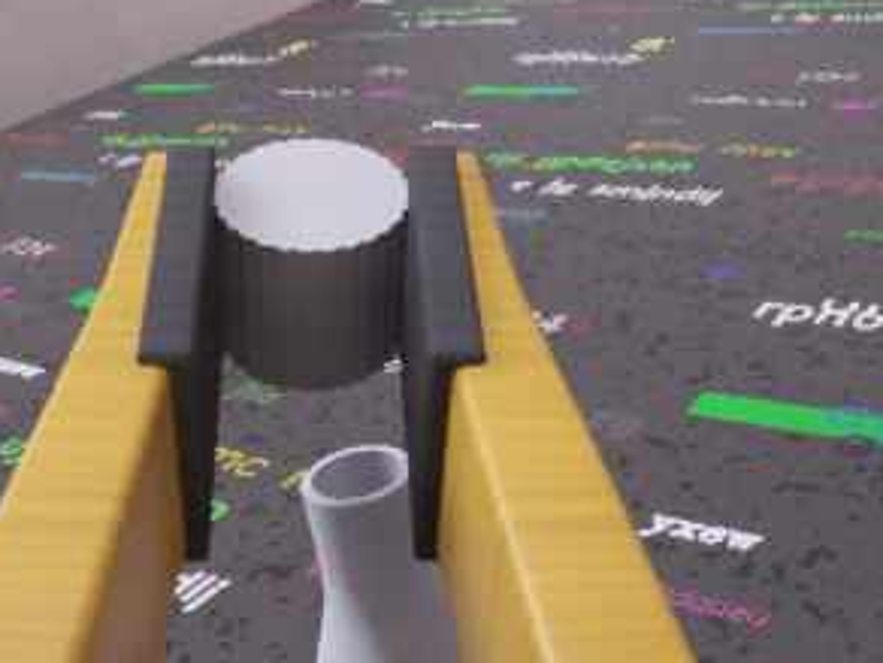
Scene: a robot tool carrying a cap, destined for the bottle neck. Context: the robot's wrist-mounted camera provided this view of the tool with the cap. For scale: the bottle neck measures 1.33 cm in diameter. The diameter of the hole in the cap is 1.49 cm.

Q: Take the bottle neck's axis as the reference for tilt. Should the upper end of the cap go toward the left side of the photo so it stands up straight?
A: Yes
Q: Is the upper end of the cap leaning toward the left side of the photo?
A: No
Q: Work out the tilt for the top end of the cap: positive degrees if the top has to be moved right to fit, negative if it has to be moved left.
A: -9.7°
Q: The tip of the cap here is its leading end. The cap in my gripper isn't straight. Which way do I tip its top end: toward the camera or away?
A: Away from the camera.
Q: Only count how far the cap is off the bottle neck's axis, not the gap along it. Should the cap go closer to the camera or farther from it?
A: Farther
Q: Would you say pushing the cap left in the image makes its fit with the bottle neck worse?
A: Yes
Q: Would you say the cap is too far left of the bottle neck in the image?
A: Yes
